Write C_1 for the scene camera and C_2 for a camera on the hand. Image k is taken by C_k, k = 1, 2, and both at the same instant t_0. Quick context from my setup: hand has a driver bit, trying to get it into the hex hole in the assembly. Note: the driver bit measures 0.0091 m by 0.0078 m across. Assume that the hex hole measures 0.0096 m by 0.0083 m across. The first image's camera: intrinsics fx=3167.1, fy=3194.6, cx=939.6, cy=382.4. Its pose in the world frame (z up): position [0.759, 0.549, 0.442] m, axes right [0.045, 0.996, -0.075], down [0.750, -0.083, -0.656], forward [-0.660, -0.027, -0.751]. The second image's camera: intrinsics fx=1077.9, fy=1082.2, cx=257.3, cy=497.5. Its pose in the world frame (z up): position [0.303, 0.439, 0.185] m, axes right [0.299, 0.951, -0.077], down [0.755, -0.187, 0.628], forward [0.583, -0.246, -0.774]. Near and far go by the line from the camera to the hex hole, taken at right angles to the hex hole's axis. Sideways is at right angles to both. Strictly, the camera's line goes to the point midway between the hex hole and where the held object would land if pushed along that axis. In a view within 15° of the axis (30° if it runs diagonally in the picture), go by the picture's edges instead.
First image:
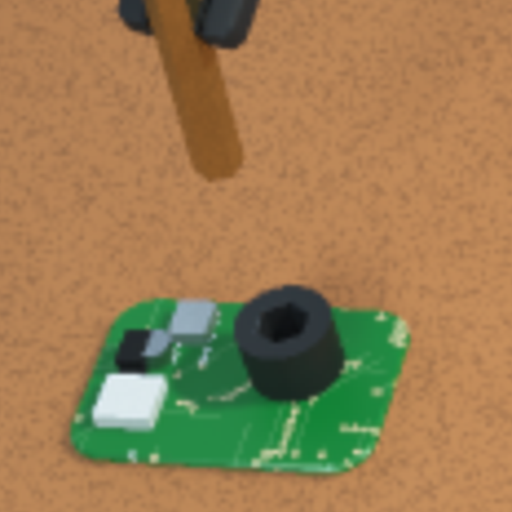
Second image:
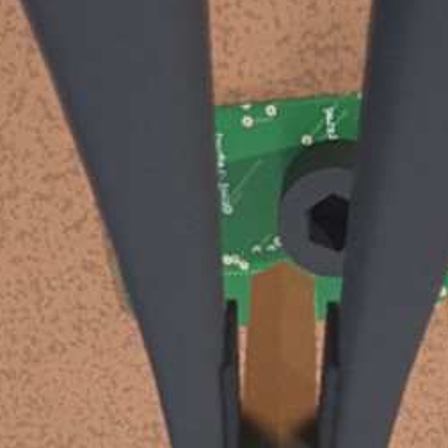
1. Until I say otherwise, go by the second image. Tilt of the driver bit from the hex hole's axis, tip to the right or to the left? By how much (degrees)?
Left, 3°
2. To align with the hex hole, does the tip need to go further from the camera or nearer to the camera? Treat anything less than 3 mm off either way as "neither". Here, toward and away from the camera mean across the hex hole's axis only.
Further
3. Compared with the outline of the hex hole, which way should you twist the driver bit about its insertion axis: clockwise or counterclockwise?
Twist it counterclockwise.
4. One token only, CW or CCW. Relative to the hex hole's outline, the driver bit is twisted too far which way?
CW
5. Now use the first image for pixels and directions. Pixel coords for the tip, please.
(219, 165)
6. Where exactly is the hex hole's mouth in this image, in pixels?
(282, 321)
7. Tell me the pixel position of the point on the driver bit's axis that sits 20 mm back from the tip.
(195, 81)
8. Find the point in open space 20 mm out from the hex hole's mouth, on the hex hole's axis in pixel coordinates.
(255, 244)
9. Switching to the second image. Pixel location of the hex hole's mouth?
(334, 224)
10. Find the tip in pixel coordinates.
(282, 290)
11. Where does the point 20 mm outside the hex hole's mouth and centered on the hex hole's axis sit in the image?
(331, 287)
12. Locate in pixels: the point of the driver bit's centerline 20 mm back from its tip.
(280, 376)
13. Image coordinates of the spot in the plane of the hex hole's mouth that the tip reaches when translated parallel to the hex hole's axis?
(295, 186)
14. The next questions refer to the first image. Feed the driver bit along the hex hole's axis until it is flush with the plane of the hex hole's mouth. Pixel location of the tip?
(263, 293)
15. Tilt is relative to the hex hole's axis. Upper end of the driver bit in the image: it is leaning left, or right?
right
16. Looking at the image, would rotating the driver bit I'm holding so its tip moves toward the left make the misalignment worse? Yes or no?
Yes
